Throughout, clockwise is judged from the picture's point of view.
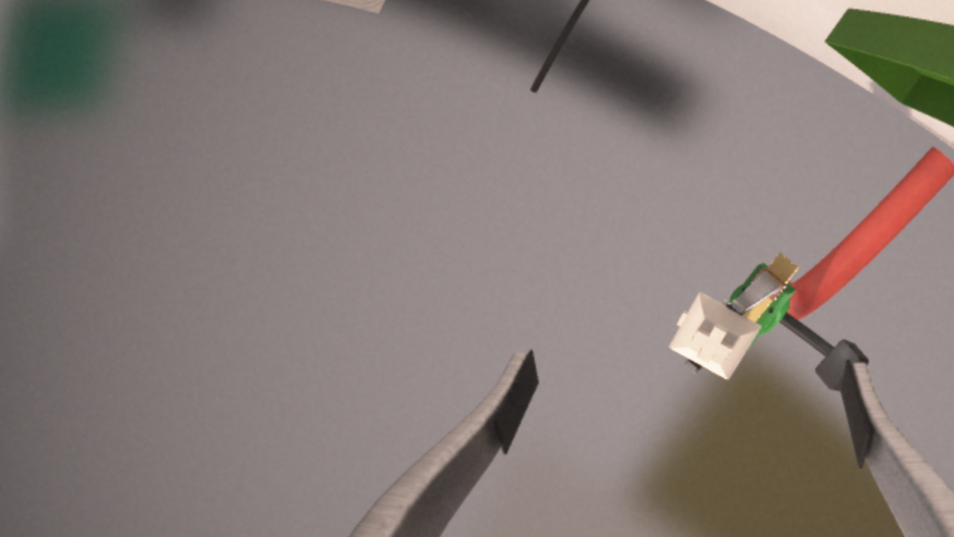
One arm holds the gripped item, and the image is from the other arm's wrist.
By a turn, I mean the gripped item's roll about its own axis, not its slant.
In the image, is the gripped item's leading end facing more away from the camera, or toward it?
Toward
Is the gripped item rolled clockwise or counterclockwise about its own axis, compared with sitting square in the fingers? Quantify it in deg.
Counterclockwise, 7°
